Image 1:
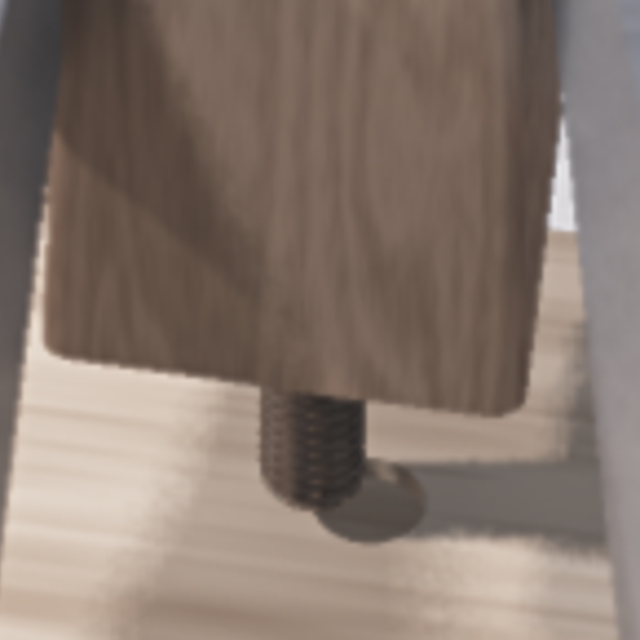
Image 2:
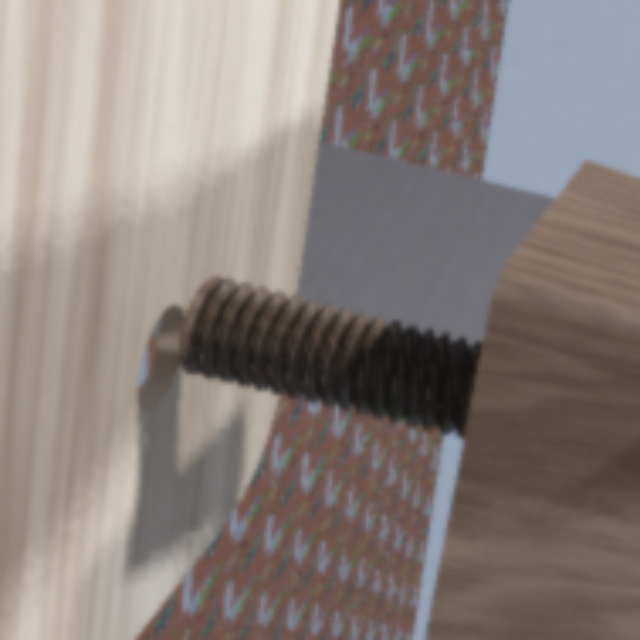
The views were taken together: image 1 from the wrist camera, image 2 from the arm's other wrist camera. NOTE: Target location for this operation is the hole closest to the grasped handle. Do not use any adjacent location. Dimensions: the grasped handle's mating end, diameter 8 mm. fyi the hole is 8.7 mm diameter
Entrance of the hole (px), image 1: (368, 499)
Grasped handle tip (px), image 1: (312, 473)
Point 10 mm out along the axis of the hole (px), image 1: (370, 395)
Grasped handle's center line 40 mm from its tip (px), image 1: (317, 32)
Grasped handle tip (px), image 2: (200, 323)
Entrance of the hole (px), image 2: (162, 358)
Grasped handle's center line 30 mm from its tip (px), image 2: (588, 418)
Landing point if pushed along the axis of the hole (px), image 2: (161, 315)
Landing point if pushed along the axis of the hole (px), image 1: (311, 503)
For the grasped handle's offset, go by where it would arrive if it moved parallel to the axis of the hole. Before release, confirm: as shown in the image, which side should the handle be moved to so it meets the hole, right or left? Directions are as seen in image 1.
Right
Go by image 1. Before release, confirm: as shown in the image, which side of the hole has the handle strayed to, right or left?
Left
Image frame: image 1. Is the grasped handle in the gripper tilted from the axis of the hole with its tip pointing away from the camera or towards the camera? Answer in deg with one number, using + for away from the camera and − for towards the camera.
+2.0
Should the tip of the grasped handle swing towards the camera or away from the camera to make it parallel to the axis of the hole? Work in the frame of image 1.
Towards
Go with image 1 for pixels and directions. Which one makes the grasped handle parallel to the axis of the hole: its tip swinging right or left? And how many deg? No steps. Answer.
Right, 0.1°
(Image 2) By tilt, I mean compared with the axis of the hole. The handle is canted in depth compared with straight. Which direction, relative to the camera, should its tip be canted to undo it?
Toward the camera
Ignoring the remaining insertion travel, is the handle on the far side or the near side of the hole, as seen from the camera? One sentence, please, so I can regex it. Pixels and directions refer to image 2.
It is on the near side.
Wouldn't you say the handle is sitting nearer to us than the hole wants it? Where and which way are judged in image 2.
Yes
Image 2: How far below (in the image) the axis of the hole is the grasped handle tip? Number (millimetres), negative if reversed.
-3.2
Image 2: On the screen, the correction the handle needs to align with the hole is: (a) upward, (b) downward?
(b) downward
